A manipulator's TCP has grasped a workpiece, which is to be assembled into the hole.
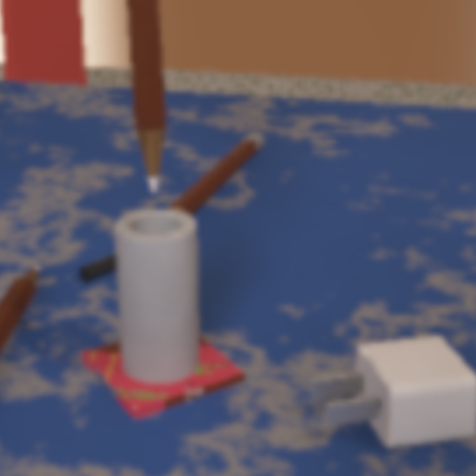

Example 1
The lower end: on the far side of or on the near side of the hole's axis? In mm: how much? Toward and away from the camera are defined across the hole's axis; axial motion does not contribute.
Can't tell exactly from this view: somewhere between 2 mm to the near side and 11 mm to the far side. A closer look or another angle would help.
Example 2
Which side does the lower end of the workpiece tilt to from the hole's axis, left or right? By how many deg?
Right, 1.3°
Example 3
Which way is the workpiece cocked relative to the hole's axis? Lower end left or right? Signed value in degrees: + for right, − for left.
+1.3
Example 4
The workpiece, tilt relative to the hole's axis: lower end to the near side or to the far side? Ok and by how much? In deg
Near side, 5.5°
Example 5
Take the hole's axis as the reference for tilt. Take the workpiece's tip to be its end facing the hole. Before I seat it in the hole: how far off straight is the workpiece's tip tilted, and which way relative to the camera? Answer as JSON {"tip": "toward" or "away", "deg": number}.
{"tip": "toward", "deg": 5.5}
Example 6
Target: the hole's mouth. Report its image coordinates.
[155, 223]
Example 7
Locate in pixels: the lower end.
[154, 192]
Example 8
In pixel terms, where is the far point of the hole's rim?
[155, 214]
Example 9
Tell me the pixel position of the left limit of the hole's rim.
[129, 224]
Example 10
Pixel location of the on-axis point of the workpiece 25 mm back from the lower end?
[149, 113]
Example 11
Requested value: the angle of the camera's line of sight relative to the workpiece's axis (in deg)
75.4°
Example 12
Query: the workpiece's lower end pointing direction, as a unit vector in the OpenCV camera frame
[0.06, 0.98, 0.18]
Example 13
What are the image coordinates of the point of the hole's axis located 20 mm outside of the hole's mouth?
[153, 163]
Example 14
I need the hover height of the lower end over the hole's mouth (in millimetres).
10 mm
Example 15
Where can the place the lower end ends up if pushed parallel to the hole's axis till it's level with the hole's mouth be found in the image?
[155, 223]
